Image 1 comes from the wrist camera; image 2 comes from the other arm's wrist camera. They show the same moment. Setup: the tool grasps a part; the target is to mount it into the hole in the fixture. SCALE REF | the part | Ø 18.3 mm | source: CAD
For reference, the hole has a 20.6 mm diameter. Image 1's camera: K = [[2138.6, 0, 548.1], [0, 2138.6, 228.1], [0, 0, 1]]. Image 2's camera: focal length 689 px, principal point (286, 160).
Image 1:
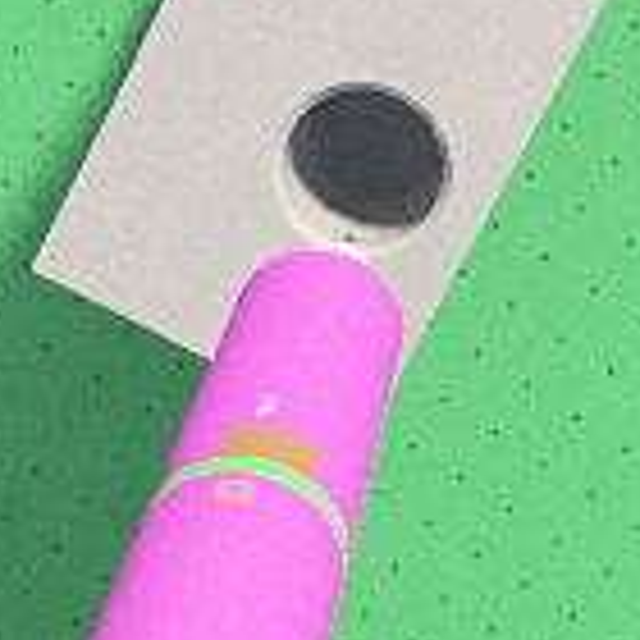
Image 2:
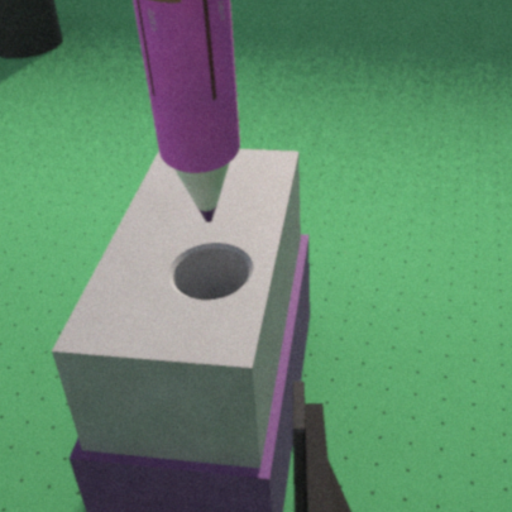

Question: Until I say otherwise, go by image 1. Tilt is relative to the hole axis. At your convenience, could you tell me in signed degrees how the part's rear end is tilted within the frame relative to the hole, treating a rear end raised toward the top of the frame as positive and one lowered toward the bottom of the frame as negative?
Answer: -8°

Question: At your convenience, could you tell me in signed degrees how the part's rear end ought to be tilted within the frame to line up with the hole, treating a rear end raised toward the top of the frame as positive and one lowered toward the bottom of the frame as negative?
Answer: +8°

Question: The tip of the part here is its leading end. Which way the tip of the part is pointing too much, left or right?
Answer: It points too much to the right.

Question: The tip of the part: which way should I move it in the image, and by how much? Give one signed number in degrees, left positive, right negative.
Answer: 2°

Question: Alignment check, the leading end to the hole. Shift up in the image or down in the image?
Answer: Up

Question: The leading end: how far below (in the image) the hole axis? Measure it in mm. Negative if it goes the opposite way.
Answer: 4

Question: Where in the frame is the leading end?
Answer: (347, 241)

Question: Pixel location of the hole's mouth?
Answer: (362, 170)

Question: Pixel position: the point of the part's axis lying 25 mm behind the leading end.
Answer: (317, 330)

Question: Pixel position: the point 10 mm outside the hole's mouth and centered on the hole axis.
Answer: (354, 188)

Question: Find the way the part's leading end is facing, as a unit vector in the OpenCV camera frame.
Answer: [0.04, -0.38, 0.93]

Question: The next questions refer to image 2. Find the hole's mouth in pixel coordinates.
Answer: (211, 269)

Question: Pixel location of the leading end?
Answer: (208, 220)

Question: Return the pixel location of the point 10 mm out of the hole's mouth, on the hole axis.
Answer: (207, 241)

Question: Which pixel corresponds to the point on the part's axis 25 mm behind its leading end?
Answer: (199, 142)

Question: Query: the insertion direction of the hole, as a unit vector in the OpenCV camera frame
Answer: [0.03, 0.84, 0.54]

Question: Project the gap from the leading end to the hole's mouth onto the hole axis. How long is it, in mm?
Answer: 20 mm

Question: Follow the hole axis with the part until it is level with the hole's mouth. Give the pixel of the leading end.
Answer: (215, 279)

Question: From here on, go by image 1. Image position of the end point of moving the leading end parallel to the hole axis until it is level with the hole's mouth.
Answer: (363, 203)
